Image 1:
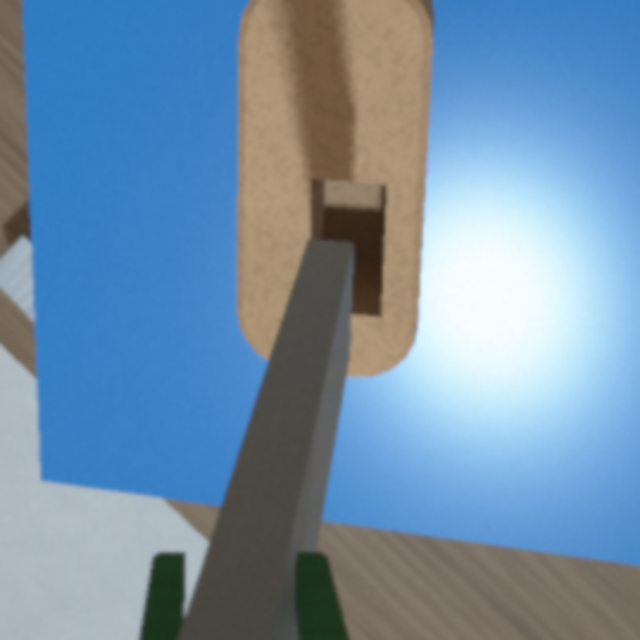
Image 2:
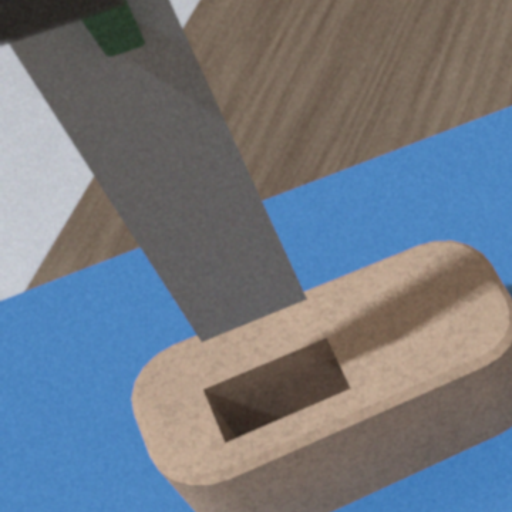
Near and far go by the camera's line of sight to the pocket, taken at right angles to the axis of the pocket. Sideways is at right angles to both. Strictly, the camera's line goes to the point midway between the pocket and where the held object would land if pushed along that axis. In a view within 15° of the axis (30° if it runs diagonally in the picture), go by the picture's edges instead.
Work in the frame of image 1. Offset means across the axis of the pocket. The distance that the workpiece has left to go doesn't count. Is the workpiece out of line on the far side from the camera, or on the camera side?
On the camera side, 2.4 mm.
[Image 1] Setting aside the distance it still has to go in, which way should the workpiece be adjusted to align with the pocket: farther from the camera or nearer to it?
Farther
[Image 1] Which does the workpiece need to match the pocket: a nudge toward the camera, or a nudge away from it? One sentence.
It needs a nudge away from the camera.
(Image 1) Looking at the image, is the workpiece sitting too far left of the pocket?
Yes
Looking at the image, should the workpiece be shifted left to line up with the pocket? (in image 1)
No
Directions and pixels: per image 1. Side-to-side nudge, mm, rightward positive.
0.9 mm
